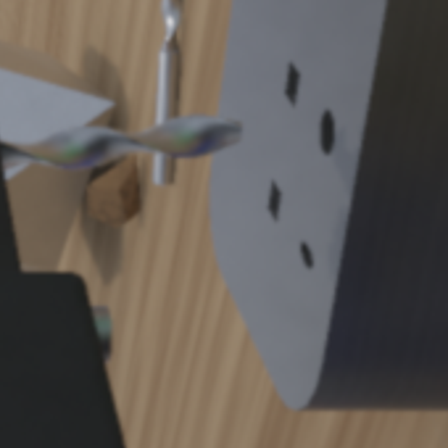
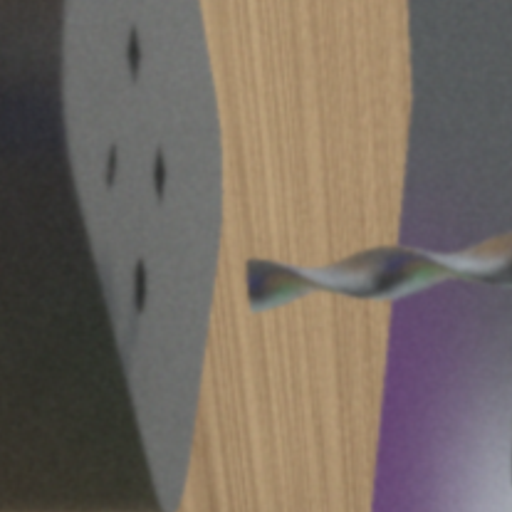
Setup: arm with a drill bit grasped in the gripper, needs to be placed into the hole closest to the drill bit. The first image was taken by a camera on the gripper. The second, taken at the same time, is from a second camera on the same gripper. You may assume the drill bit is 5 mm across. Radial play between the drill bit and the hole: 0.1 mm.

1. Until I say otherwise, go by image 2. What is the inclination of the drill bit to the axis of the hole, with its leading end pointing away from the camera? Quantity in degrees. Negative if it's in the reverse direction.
5

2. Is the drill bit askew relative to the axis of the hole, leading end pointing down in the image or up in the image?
Down

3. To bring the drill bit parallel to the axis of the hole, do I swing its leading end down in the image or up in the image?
Up

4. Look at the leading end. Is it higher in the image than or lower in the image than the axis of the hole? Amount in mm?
0 mm
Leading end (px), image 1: (238, 131)
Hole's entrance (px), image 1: (327, 132)
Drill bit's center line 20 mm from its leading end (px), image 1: (62, 149)
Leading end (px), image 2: (249, 285)
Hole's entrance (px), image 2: (140, 285)
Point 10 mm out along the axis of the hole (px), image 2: (248, 285)
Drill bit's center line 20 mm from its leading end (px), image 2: (463, 265)
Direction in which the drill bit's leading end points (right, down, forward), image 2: [-0.99, 0.10, 0.08]
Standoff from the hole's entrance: 10 mm
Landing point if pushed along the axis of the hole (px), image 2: (140, 285)
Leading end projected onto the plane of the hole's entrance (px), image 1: (327, 131)

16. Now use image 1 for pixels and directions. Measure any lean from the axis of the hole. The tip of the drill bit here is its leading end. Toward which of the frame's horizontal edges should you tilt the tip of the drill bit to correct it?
Toward the bottom edge

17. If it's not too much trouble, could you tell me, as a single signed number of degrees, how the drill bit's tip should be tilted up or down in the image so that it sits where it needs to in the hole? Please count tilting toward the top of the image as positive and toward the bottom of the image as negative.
-6°
